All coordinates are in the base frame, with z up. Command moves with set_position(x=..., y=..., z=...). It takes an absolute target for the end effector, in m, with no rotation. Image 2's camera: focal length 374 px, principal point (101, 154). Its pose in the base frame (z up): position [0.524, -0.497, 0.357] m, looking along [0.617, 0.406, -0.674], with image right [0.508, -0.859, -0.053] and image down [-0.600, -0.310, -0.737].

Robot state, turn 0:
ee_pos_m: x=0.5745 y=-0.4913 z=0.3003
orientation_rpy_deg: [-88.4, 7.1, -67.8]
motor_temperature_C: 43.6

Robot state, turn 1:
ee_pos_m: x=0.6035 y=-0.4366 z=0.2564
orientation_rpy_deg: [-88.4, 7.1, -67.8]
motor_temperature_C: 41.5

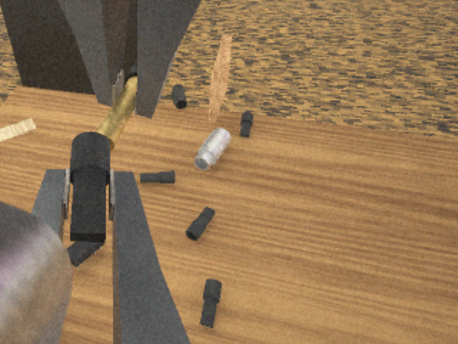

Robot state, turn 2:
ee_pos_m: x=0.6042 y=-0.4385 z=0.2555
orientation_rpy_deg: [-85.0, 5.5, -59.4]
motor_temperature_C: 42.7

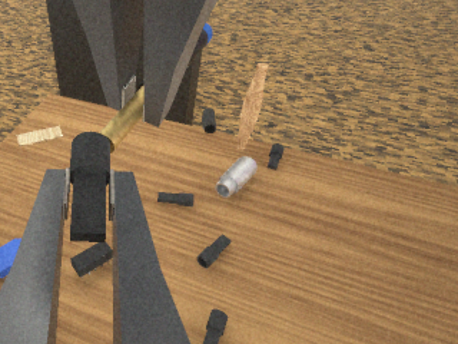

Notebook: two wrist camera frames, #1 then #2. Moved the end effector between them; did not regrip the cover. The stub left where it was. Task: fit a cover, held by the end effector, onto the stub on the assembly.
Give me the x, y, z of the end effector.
x=0.6042 y=-0.4385 z=0.2555
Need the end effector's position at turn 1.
x=0.6035 y=-0.4366 z=0.2564
